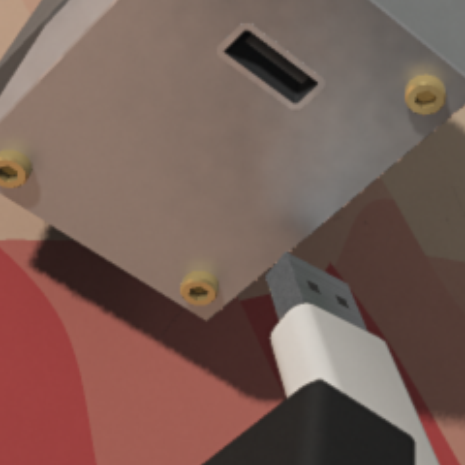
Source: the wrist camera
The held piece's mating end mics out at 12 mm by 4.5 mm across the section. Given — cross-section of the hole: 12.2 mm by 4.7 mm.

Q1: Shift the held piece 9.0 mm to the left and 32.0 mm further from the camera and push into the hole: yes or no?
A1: No. That move goes the wrong way. Tilt the held piece's rear end 18° to the left and 11° further from the camera, pivoting on its tip. Move the held piece 9.0 mm to the left and 32.0 mm nearer to the camera. Then slide it straight in.
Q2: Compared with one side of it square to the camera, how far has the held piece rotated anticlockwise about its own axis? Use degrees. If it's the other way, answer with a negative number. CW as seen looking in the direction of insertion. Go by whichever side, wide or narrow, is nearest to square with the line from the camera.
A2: +33
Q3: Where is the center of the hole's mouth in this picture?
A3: [271, 67]
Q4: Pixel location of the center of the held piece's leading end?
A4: [307, 279]
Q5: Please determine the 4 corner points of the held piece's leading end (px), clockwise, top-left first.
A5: [285, 250], [348, 283], [328, 308], [264, 275]
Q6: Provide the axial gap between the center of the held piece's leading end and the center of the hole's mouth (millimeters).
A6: 3.7 mm
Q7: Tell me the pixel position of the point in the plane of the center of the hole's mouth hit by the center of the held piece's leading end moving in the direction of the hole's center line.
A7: [309, 259]
